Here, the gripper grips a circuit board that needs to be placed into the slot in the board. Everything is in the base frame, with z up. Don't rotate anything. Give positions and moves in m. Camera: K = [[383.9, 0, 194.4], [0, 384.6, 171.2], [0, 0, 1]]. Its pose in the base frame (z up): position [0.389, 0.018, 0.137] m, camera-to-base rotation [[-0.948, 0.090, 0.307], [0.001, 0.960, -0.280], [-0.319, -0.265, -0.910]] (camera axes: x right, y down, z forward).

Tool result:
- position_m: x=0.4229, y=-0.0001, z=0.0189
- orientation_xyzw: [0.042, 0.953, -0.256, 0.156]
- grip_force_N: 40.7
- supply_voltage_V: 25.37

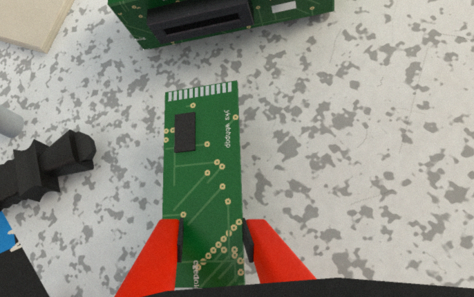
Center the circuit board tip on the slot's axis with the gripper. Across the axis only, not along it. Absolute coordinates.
x=0.4228, y=-0.0001, z=0.0189

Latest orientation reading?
[0.042, 0.953, -0.256, 0.156]
